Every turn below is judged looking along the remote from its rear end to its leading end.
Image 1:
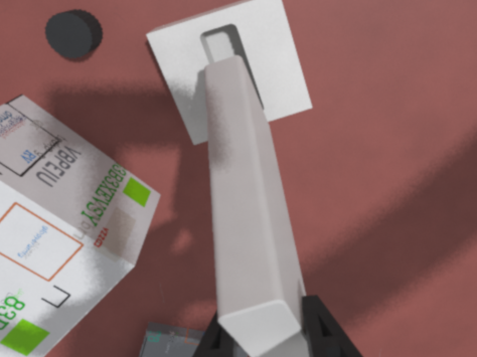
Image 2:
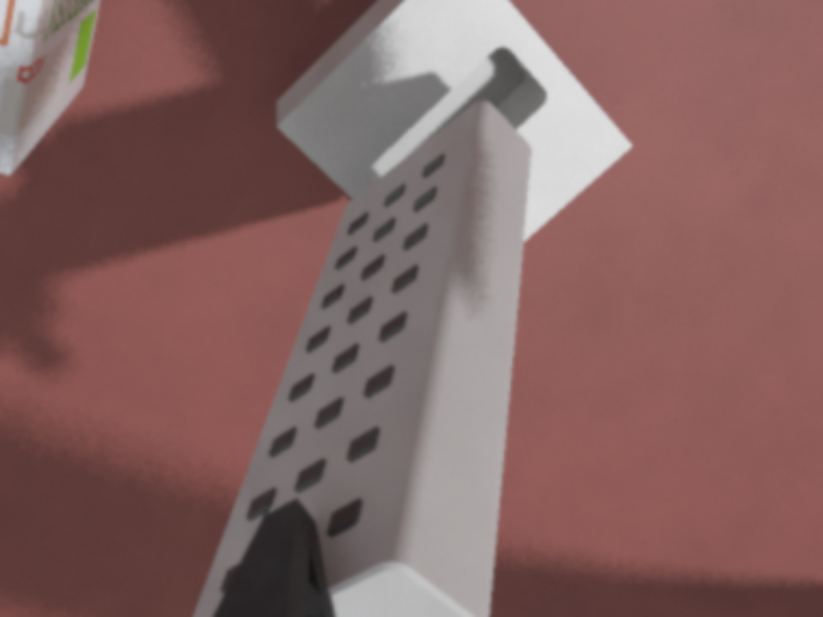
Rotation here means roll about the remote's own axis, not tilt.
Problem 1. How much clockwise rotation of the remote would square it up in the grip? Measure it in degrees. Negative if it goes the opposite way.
15.0
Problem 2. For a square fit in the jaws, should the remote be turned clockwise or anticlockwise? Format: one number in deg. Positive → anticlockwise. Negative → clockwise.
-15.0
